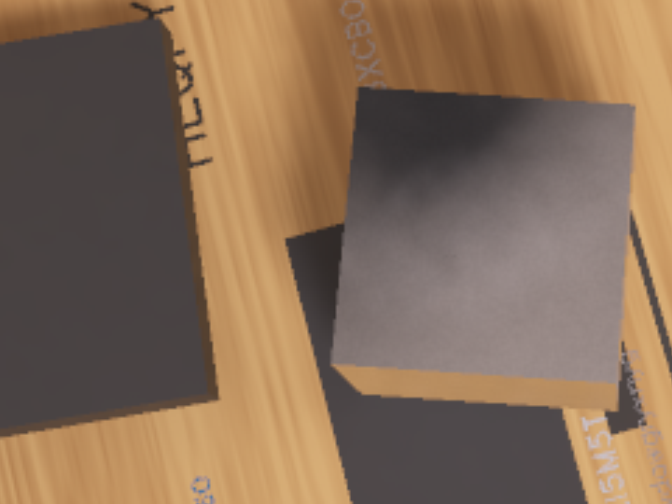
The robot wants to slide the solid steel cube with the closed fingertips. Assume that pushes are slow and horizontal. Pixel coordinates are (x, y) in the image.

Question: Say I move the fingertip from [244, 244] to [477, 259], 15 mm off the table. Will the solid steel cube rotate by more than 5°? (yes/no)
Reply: no
